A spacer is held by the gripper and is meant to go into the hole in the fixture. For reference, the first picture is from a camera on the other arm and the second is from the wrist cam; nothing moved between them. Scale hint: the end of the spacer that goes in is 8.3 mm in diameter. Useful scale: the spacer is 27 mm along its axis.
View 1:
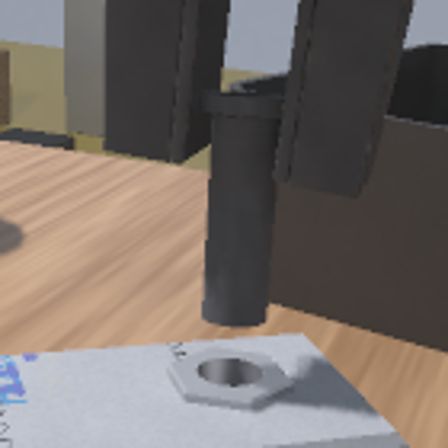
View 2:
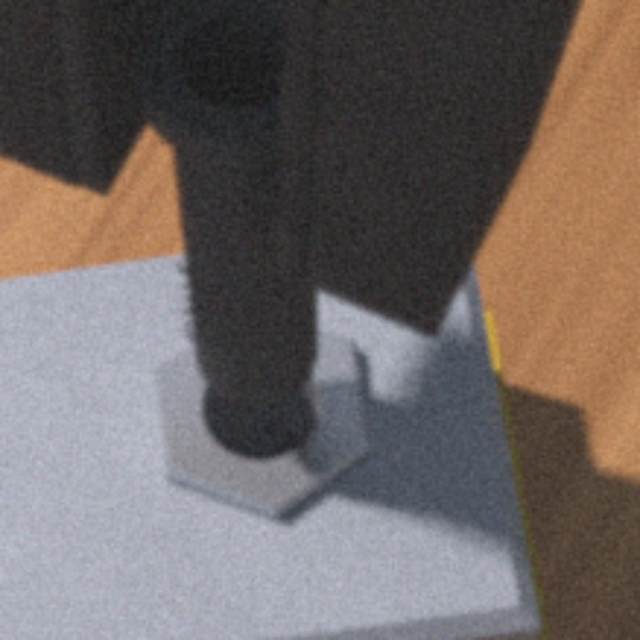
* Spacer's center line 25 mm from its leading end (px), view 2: (240, 89)
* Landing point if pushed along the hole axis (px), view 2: (262, 404)
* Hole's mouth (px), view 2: (261, 405)
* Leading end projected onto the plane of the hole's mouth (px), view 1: (230, 371)
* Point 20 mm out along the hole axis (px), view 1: (240, 223)
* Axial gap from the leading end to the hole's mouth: 8 mm
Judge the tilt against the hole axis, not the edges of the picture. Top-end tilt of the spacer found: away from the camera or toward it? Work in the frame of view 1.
The top end is tilted 6° away from the camera.
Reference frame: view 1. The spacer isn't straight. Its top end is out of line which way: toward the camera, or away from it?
away
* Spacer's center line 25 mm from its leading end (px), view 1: (247, 115)
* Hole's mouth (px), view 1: (230, 371)
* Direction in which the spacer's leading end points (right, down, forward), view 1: [-0.07, 0.94, 0.34]
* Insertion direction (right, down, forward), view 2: [0.06, 0.29, 0.96]
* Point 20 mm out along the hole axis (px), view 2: (244, 253)
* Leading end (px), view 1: (234, 318)
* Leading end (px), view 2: (256, 352)
